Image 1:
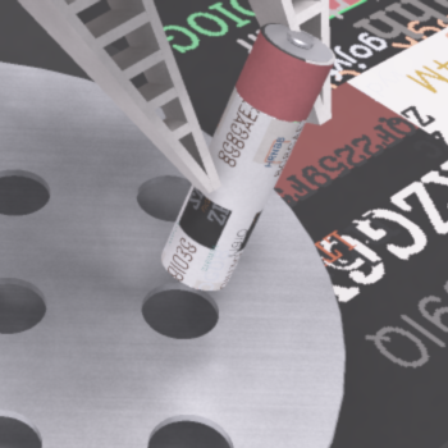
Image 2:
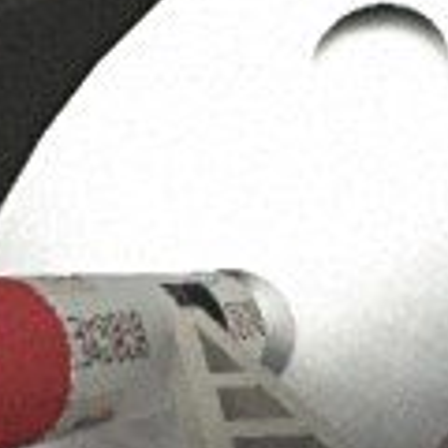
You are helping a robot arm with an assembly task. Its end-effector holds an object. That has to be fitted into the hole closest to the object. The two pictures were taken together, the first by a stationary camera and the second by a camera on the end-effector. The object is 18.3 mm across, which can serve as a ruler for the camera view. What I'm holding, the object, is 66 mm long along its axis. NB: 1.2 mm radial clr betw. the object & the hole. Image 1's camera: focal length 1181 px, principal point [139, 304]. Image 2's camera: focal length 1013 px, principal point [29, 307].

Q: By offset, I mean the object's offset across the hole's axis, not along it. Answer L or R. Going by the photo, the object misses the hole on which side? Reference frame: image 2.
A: L

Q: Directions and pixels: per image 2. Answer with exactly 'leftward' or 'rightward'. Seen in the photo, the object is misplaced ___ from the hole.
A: leftward

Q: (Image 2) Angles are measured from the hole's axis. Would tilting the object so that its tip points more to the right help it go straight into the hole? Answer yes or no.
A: no

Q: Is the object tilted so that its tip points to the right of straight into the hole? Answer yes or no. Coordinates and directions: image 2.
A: yes

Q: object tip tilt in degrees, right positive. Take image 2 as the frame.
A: 18

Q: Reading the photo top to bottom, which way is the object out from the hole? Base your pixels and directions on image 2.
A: Toward the top

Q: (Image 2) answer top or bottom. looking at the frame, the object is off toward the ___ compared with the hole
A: top
